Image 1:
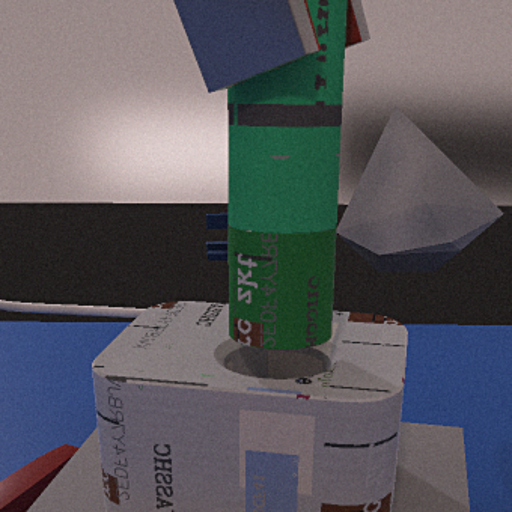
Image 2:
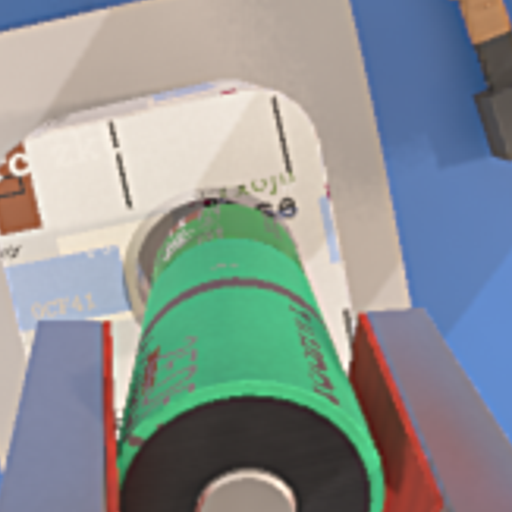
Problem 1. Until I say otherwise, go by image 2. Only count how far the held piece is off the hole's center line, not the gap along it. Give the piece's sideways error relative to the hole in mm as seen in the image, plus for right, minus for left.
+1.8 mm
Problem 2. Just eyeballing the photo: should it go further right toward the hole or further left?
It should go further left.
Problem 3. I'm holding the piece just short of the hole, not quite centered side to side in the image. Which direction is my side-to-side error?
Rightward.
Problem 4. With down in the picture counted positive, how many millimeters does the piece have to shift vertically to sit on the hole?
1.2 mm
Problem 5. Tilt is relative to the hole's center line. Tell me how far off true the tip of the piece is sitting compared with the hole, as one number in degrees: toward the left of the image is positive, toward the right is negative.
-3.8°
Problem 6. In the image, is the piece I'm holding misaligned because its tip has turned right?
Yes
